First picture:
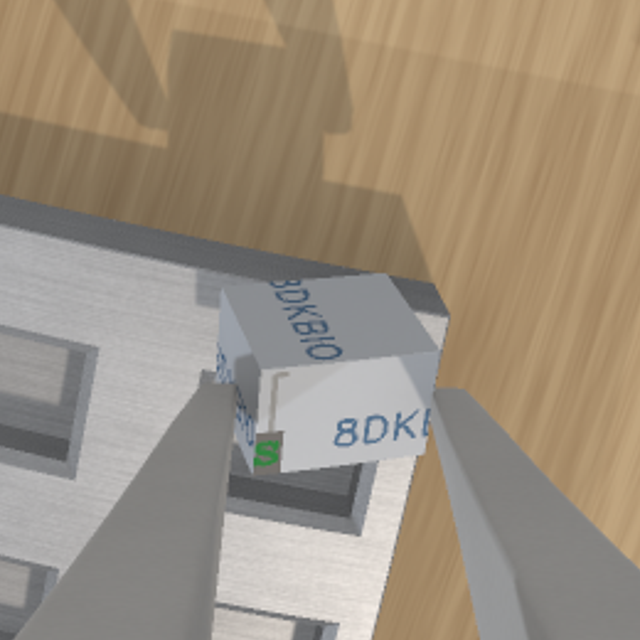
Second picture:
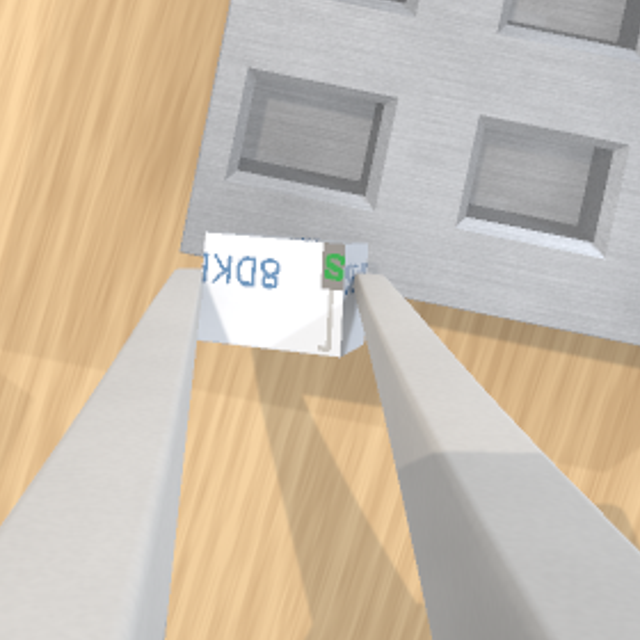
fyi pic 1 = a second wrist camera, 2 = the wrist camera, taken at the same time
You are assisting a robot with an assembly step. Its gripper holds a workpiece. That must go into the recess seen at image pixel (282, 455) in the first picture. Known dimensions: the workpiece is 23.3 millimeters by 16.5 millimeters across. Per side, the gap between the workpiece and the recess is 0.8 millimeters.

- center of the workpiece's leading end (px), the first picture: (300, 330)
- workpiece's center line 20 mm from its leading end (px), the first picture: (345, 412)
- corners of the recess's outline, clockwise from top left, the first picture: (212, 384), (376, 414), (350, 523), (190, 493)
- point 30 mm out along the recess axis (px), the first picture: (281, 530)
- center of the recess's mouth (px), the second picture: (311, 139)
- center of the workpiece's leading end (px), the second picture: (300, 286)
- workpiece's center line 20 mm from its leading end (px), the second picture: (271, 292)
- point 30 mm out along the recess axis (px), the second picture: (321, 186)
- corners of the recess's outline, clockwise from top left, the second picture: (256, 79), (386, 106), (366, 199), (237, 173)
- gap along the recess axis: 12.8 mm
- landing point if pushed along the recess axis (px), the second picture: (297, 260)
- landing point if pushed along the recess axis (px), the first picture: (299, 309)

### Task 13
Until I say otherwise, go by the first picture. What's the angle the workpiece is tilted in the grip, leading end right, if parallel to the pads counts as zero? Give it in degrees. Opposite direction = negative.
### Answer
-17

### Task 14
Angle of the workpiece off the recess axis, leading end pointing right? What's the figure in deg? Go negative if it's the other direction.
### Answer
-16

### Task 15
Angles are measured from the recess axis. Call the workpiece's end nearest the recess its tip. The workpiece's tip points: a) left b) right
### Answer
a

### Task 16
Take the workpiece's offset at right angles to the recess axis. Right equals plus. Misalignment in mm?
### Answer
2.8 mm

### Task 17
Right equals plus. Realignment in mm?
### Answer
-2.8 mm

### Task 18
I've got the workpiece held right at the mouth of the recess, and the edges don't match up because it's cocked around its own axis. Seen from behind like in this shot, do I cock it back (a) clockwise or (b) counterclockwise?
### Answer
a

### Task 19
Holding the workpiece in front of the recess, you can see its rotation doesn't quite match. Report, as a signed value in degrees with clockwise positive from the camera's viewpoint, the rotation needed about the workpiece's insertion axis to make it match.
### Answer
+10 degrees

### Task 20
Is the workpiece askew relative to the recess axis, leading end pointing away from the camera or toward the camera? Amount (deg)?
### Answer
toward, 19°

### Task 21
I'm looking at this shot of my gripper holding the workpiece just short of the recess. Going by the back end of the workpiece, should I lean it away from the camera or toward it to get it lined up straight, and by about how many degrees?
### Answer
Toward the camera, 19°

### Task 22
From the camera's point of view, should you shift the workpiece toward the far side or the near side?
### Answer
The far side

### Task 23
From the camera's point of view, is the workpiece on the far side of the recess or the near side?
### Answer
The near side

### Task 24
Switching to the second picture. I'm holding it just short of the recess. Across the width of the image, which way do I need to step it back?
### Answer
To the right.

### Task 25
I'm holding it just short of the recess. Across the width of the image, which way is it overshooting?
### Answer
To the left.
